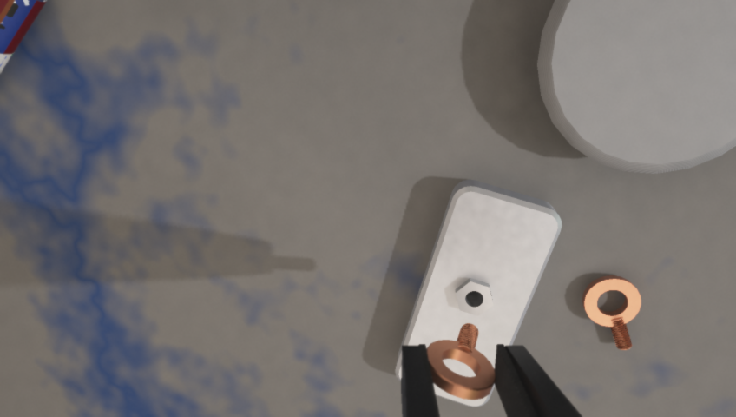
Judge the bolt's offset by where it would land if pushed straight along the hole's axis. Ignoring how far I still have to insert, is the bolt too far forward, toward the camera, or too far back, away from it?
It's too far forward.

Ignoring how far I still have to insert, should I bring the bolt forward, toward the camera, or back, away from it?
I should bring it back.

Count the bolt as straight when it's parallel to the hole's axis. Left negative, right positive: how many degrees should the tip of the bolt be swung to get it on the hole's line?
-10°

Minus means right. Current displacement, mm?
2.2 mm

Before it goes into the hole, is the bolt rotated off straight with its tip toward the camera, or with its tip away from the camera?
It's rotated with its tip away from the camera.

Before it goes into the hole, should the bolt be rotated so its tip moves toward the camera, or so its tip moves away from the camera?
It should be rotated so its tip moves toward the camera.
